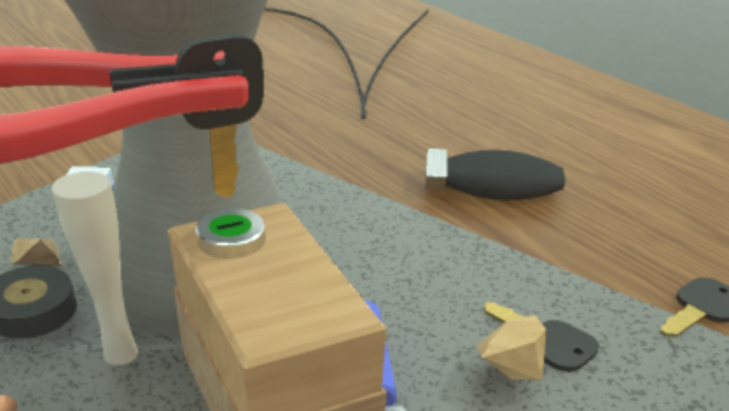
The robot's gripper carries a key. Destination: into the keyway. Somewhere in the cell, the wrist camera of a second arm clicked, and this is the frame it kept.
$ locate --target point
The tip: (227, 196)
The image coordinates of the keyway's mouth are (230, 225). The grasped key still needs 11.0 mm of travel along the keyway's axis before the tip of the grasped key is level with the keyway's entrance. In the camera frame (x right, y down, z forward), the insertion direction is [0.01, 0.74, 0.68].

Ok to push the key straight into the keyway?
No. Tilt the key's rear end 3° farther from the camera, pivoting on its tip. Then guide it straight in.

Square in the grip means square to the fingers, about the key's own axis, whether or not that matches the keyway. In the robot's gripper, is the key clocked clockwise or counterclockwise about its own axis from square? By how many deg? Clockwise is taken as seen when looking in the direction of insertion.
Hard to tell from this view: probably between 3° counterclockwise and 34° counterclockwise. A closer look or another angle would help.
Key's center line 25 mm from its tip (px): (223, 124)
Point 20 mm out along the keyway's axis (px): (225, 171)
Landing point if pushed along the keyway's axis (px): (230, 225)
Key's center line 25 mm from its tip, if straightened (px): (221, 122)
